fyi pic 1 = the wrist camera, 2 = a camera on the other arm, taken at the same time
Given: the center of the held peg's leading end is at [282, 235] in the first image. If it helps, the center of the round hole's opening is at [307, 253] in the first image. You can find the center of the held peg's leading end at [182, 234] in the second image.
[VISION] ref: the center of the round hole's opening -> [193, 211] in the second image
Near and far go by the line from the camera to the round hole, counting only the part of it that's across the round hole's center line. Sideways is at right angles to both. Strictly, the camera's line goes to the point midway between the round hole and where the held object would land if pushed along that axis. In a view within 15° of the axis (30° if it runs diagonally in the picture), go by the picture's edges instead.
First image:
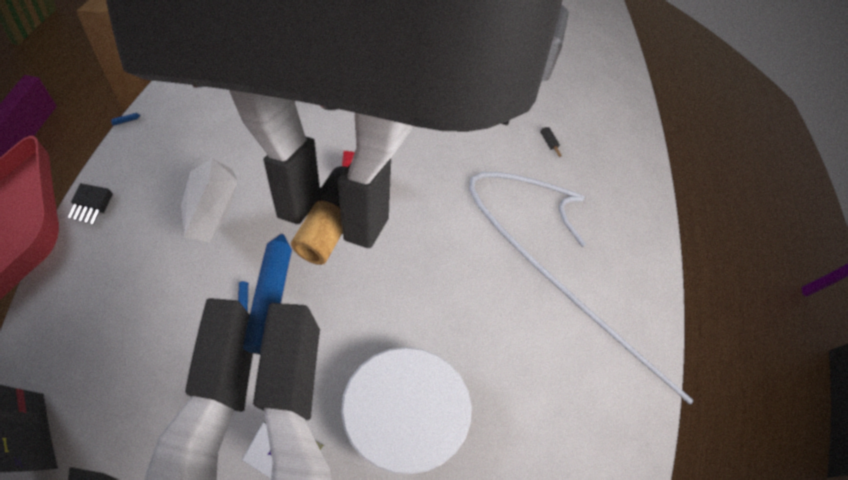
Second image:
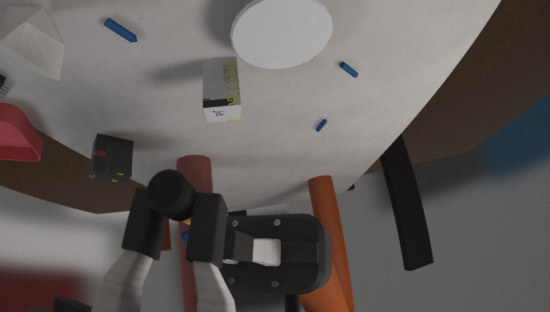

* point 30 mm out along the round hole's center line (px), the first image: [259, 339]
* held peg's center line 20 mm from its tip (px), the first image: [267, 298]
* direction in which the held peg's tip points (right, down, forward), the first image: [0.00, -0.82, 0.57]
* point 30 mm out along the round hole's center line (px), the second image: [209, 223]
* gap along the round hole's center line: 2.3 mm
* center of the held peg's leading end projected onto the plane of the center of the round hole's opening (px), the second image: [180, 233]
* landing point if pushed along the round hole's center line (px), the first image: [286, 228]

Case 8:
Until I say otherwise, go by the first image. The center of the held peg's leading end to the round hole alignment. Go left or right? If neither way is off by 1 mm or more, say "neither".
right

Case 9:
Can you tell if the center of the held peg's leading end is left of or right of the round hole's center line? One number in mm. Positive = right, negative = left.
-9.2

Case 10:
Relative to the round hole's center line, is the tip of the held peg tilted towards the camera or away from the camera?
away

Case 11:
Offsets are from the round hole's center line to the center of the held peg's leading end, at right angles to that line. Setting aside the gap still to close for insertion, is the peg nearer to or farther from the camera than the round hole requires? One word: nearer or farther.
nearer

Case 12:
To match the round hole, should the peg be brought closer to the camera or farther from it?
Farther

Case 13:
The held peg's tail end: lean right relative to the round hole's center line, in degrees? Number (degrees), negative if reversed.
16

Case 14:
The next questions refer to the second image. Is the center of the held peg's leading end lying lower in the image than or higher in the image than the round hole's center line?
lower

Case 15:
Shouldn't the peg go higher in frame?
Yes
